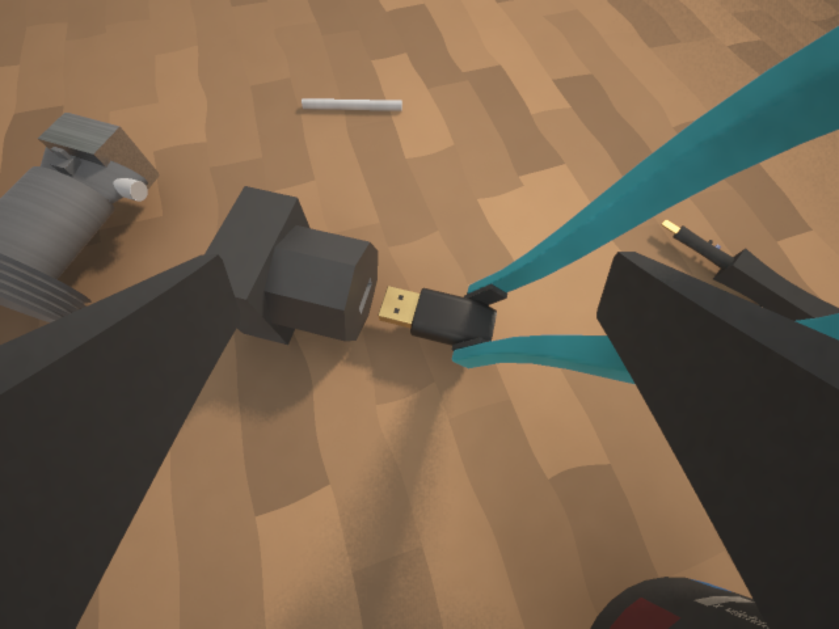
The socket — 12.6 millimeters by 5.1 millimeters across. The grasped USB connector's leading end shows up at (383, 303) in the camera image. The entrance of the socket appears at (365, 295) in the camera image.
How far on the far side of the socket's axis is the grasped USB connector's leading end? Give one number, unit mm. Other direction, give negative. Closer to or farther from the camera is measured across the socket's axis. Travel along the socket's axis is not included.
1.9

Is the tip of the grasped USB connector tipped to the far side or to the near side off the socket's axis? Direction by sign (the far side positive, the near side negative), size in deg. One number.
0

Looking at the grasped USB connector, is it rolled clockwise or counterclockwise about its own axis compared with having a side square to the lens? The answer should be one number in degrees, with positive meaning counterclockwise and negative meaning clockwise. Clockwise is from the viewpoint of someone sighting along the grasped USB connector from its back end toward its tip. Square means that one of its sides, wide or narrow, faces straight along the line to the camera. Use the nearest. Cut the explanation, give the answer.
-24

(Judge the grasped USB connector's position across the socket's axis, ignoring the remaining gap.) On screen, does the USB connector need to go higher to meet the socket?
Yes

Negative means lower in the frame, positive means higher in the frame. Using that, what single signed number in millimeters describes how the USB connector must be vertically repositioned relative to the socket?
+1.1 mm
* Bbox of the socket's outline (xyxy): [358, 277, 371, 314]
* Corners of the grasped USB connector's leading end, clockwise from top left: (387, 285), (388, 291), (378, 320), (377, 315)
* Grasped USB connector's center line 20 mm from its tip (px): (438, 316)
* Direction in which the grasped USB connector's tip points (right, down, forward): [-0.97, -0.24, 0.08]

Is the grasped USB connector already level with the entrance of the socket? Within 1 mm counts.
No
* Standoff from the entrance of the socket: 6.3 mm
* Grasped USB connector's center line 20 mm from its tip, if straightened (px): (438, 316)
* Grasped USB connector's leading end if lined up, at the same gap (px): (383, 299)
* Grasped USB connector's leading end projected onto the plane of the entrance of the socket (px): (366, 299)
